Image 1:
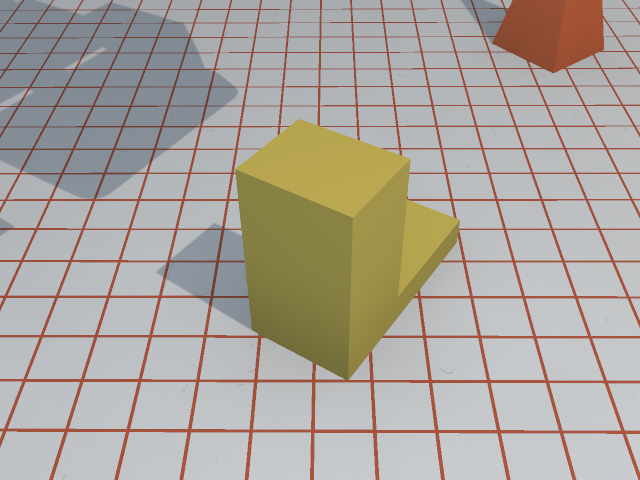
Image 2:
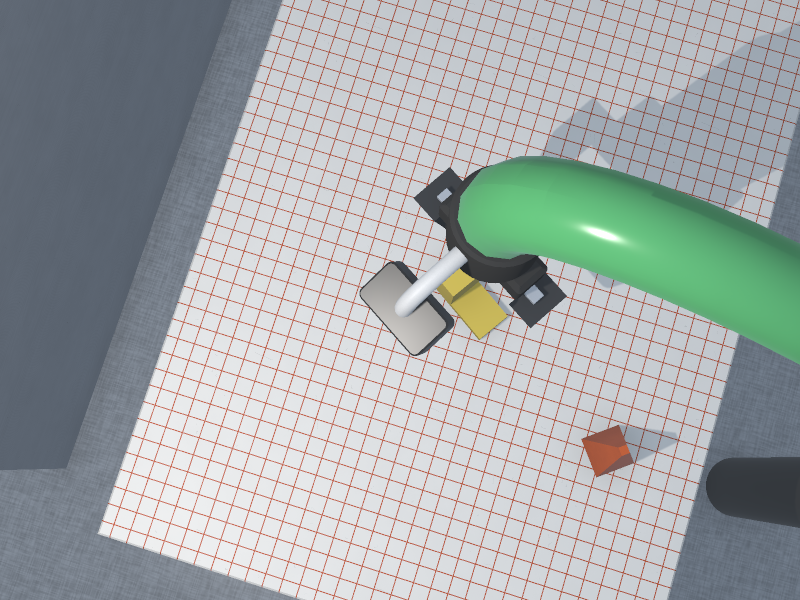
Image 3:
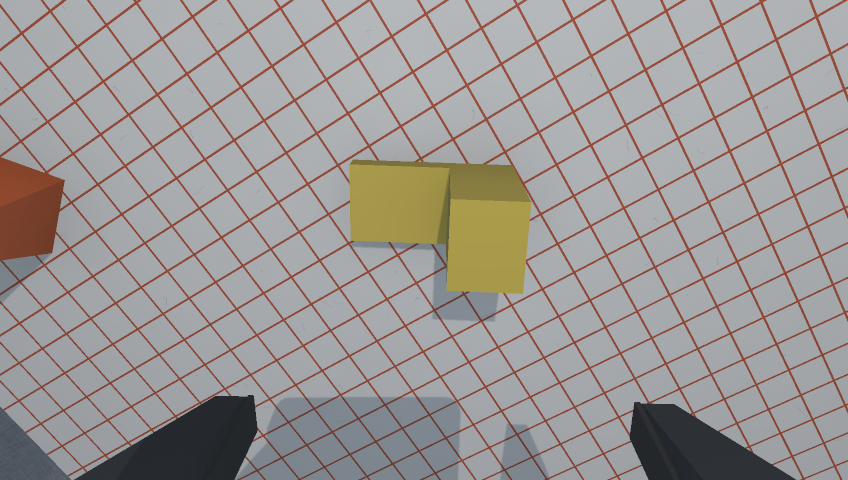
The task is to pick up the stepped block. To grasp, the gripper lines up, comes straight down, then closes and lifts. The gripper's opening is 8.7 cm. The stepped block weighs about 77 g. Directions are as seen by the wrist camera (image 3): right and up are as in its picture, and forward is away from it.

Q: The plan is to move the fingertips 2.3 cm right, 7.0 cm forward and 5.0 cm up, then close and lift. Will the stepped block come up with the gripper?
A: No
